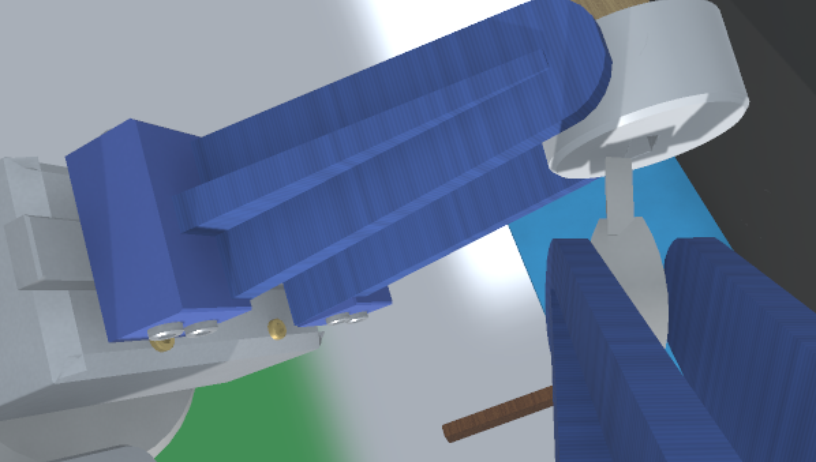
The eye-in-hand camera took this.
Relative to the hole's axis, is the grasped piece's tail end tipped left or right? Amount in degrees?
Left, 13.5°
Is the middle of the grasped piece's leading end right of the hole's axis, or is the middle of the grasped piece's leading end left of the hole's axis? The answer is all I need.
Left
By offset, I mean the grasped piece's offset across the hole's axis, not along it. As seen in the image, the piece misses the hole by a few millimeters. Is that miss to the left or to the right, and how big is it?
To the left, 4.4 mm
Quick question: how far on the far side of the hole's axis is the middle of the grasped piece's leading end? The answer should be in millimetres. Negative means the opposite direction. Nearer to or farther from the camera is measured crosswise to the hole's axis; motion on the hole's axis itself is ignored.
-3.0
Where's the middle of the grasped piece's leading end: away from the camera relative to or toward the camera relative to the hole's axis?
Toward
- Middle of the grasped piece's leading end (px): (617, 165)
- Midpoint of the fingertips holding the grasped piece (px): (619, 274)
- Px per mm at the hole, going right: 6.3
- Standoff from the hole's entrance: 2.4 mm
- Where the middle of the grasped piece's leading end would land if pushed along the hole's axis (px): (613, 151)
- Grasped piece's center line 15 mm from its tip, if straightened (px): (643, 254)
